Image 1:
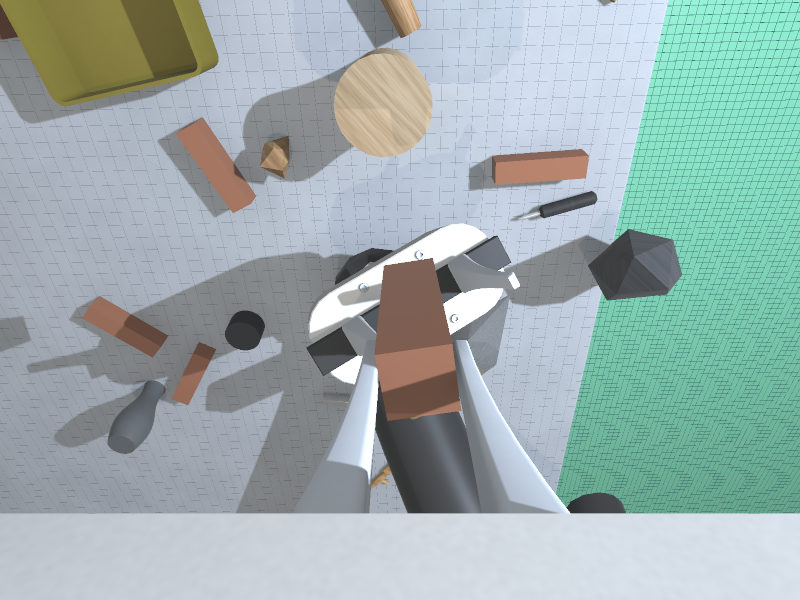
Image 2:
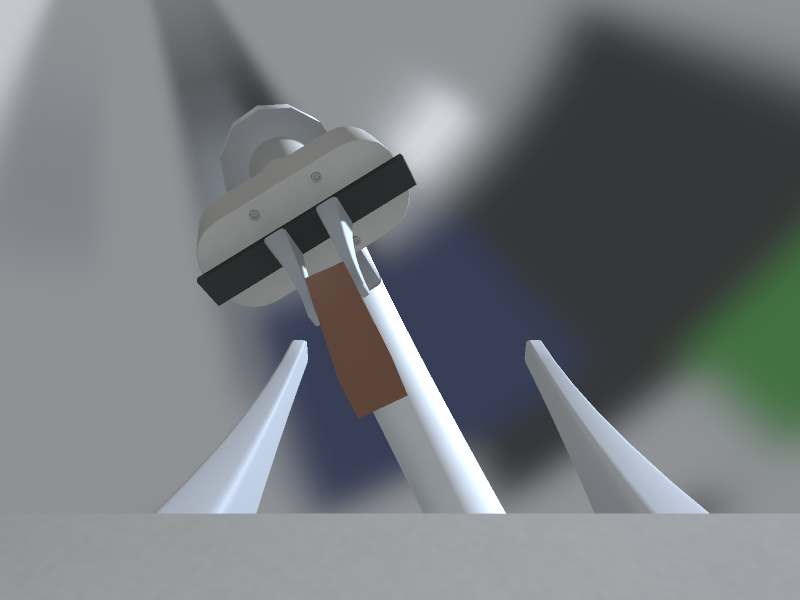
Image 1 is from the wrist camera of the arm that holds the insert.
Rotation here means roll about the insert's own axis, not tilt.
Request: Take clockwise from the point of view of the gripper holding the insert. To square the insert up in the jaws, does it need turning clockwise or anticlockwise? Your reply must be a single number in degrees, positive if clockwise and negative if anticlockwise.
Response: +9

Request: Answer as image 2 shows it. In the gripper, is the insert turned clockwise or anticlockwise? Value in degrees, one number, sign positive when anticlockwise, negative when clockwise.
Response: -9
